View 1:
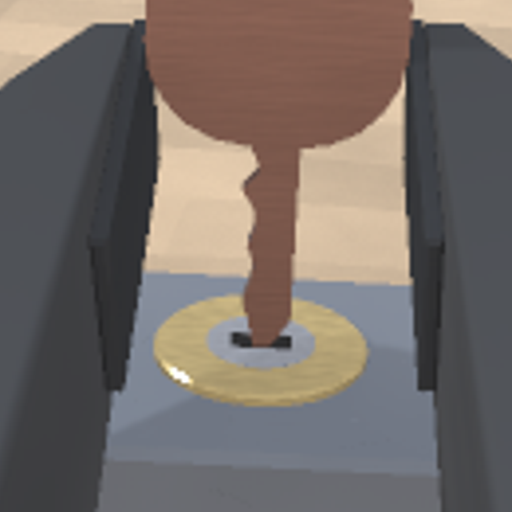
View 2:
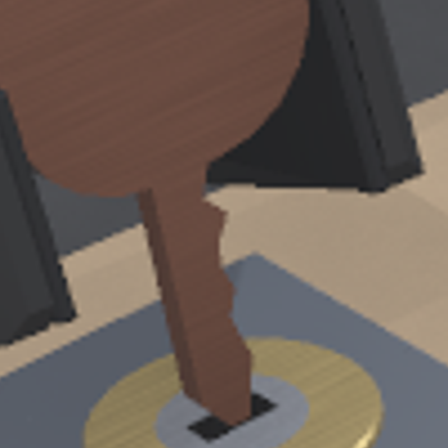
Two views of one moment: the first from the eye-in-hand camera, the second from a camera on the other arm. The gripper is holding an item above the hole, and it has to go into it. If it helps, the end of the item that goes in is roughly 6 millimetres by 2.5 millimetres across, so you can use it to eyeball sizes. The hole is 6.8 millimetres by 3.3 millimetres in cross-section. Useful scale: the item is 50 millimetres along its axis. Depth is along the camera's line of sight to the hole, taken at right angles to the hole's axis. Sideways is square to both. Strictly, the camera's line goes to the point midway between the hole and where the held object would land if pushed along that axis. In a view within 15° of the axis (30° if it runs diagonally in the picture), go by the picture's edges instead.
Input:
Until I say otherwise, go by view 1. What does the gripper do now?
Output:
It's lined up and straight, so push it straight in.
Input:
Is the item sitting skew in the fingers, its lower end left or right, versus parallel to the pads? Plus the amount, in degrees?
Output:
left, 3.6 deg
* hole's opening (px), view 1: [261, 341]
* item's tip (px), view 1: [261, 340]
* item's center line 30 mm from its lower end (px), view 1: [275, 84]
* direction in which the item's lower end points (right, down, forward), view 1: [-0.06, 0.93, 0.35]
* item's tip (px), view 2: [231, 415]
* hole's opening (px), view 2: [232, 417]
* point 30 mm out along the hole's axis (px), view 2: [158, 92]
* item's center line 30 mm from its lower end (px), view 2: [157, 90]
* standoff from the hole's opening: 0.2 mm
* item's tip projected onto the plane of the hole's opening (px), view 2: [232, 417]
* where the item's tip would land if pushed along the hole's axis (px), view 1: [261, 341]
